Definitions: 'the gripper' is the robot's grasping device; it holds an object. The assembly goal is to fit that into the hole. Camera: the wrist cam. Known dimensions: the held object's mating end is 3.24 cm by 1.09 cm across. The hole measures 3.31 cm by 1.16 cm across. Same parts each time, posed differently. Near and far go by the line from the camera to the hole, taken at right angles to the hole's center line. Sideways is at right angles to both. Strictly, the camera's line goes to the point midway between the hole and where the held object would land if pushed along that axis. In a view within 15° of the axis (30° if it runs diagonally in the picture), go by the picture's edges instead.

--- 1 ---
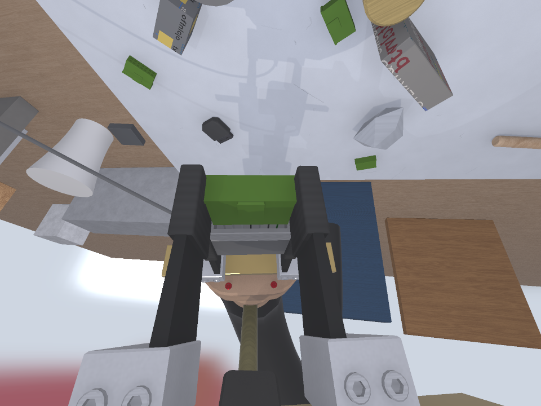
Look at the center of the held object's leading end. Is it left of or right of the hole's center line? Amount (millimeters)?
0.0 mm
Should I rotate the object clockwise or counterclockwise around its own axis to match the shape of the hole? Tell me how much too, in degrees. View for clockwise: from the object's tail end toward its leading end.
0°
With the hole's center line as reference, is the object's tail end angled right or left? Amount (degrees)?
0°
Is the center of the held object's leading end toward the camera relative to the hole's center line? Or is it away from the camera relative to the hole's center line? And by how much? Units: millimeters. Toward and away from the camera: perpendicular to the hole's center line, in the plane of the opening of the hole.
0.0 mm
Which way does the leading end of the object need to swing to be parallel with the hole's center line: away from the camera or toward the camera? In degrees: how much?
0°
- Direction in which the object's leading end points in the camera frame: [-0.07, 0.50, 0.86]

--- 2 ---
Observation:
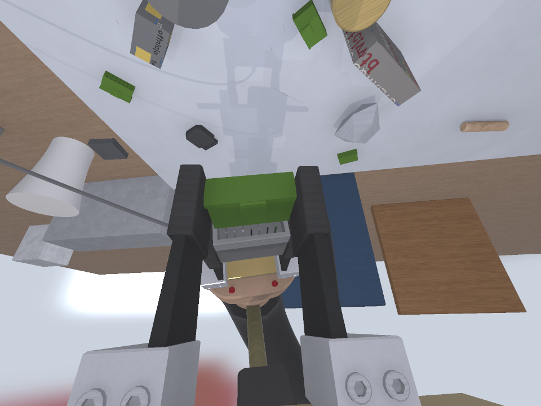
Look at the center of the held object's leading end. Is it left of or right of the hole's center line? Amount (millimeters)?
Right, 0.1 mm
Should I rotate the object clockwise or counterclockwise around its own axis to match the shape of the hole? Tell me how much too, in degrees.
0°
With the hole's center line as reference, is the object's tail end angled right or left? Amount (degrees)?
0°
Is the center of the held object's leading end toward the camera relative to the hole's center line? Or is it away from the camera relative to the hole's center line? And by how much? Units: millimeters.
Toward, 0.2 mm
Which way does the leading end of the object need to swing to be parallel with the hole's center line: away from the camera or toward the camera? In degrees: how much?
0°
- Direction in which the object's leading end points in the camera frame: [-0.07, 0.50, 0.86]

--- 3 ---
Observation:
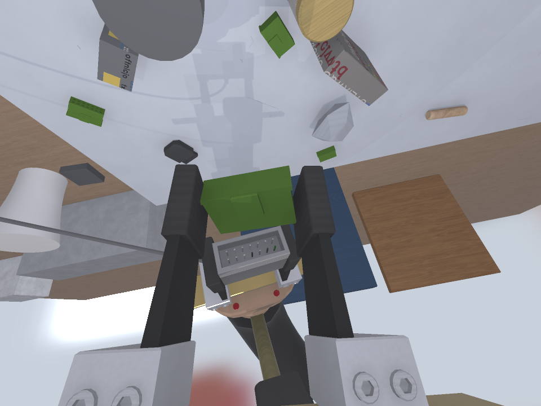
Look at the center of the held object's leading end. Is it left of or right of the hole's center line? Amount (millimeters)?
Right, 2.8 mm
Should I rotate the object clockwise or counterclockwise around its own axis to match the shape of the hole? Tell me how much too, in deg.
Counterclockwise, 15°
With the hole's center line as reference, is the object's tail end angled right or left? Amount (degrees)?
Left, 15°
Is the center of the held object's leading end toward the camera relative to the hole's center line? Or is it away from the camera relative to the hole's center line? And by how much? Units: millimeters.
Away, 5.0 mm
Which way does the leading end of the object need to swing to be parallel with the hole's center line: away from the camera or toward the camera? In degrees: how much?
Away, 14°
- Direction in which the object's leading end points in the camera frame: [0.20, 0.67, 0.71]

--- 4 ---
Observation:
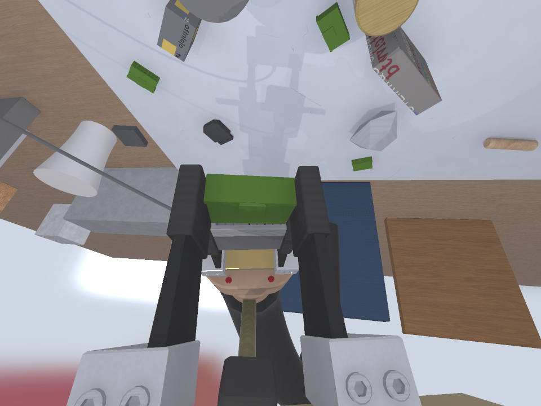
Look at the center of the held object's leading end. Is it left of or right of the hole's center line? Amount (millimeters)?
0.0 mm
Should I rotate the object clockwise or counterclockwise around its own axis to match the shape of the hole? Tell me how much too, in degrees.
0°
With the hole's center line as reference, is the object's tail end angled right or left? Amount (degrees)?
Right, 4°
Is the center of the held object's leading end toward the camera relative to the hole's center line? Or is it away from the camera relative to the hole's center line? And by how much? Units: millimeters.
Toward, 5.1 mm
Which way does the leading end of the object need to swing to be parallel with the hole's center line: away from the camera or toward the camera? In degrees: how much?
Toward, 3°
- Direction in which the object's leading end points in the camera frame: [-0.14, 0.45, 0.88]

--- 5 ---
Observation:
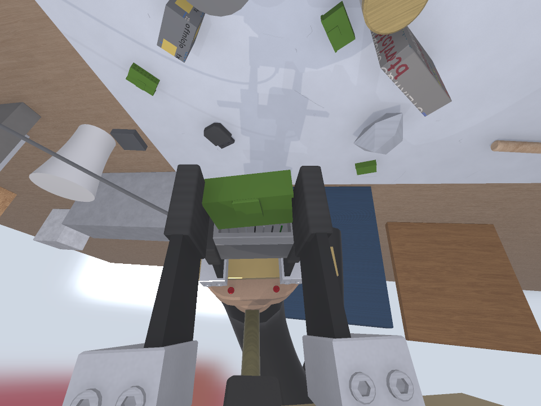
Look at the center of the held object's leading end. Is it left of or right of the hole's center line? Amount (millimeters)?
Left, 0.1 mm
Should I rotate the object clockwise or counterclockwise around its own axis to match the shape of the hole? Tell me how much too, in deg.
0°
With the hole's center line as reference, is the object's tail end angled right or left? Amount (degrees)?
Left, 10°
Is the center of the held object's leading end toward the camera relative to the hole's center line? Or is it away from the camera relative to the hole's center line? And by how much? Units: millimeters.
Toward, 0.2 mm
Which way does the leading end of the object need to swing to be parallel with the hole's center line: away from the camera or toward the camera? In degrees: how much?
Away, 3°
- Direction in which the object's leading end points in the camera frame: [0.12, 0.56, 0.82]

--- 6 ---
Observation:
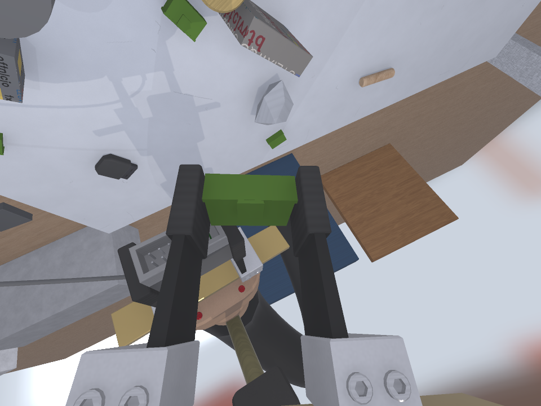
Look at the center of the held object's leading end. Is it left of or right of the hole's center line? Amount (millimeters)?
Right, 32.0 mm
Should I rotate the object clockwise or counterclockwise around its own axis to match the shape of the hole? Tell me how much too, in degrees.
Counterclockwise, 30°
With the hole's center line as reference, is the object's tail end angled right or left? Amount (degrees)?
Right, 3°
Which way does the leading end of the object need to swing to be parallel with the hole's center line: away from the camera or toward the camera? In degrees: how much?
0°
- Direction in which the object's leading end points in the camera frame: [-0.09, 0.54, 0.84]

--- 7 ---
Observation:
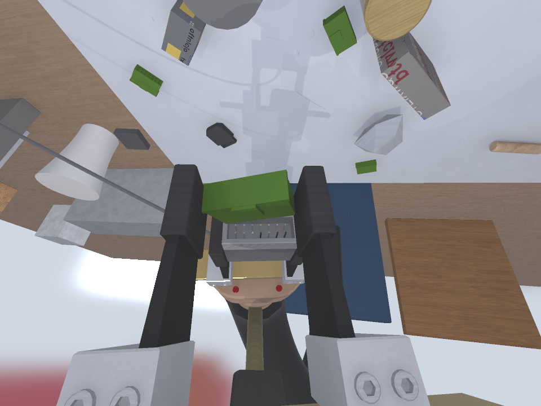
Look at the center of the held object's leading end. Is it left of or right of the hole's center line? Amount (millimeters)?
Left, 1.4 mm
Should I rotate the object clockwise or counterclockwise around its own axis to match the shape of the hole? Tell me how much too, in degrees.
0°
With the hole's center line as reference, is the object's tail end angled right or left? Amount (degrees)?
Left, 18°
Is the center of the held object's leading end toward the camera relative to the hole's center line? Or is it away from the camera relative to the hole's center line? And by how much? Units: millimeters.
Away, 3.7 mm
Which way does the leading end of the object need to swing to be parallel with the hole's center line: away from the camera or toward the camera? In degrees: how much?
Toward, 12°
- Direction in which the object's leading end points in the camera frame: [0.26, 0.32, 0.91]
